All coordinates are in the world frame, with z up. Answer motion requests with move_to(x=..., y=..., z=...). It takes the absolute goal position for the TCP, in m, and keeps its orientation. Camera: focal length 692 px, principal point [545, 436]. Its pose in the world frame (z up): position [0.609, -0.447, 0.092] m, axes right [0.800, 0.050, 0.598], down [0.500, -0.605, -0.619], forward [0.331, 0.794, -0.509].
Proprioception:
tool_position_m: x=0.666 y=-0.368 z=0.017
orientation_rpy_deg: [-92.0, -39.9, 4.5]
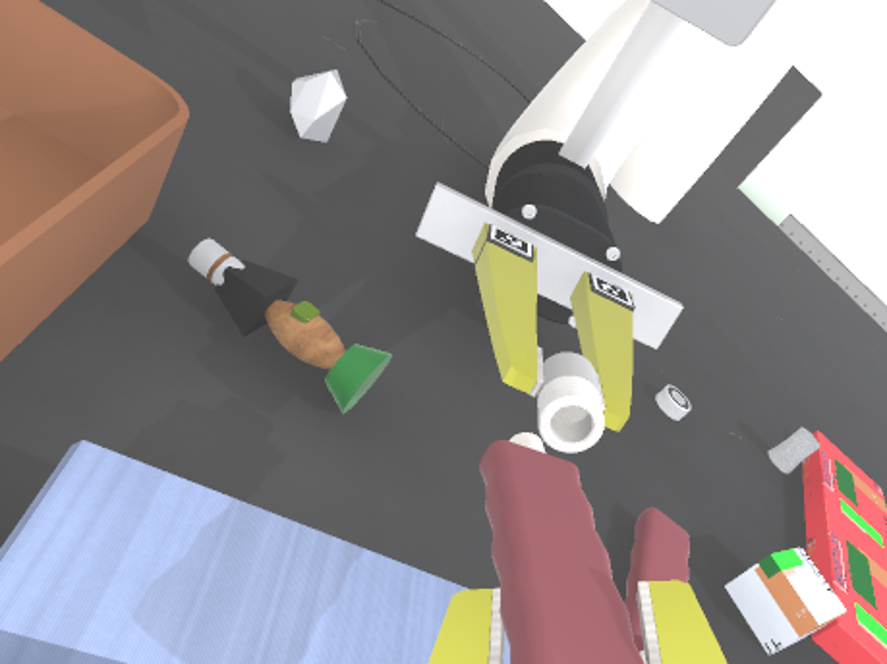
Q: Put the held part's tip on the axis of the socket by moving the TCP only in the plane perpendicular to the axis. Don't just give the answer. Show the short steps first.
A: Now at x=0.666 y=-0.368 z=0.017
Move by x=0.006 y=0.001 z=0.011
x: 0.666 + 0.006 = 0.672
y: -0.368 + 0.001 = -0.367
z: 0.017 + 0.011 = 0.028
Answer: move_to(x=0.672, y=-0.367, z=0.028)

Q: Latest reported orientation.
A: [-92.0, -39.9, 4.5]
